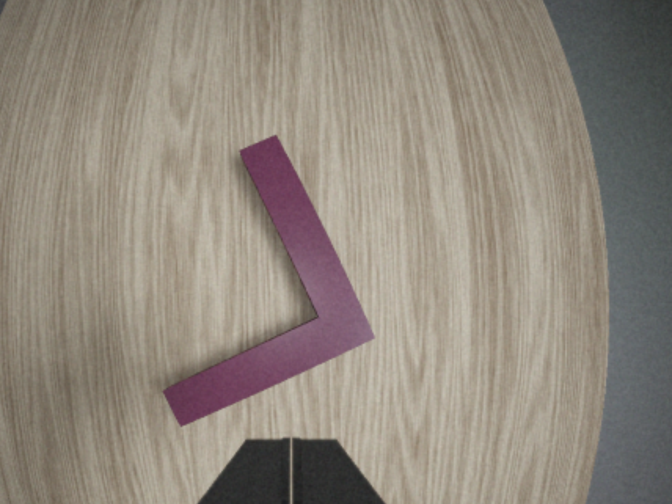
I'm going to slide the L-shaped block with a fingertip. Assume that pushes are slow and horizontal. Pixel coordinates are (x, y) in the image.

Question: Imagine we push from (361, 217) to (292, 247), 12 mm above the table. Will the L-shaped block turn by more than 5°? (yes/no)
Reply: yes
